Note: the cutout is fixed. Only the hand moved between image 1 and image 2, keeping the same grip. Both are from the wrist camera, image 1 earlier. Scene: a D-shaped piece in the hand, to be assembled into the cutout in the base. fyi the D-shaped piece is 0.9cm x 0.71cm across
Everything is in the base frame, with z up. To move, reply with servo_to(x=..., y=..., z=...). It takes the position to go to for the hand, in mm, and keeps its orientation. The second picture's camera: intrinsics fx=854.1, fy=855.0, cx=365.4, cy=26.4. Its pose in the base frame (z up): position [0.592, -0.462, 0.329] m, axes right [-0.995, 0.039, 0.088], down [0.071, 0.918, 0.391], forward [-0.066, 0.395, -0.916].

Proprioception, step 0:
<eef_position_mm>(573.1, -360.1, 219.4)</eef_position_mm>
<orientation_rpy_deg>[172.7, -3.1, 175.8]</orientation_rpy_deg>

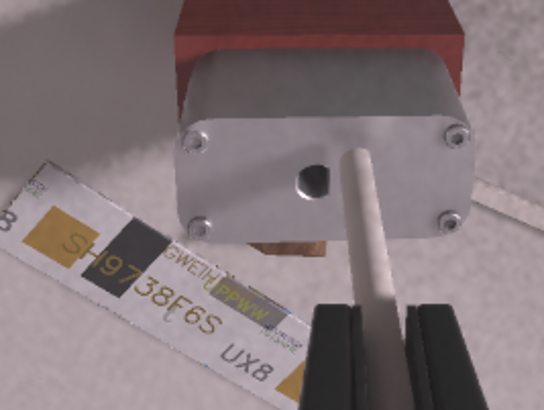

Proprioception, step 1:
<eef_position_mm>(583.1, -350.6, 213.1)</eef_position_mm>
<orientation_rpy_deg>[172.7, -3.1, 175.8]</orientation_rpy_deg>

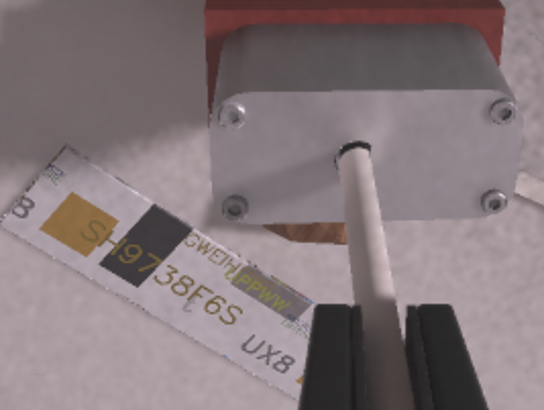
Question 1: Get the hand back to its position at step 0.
servo_to(x=573.1, y=-360.1, z=219.4)

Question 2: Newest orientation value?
[172.7, -3.1, 175.8]

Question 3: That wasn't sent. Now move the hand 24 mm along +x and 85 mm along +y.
servo_to(x=607.1, y=-265.6, z=213.1)
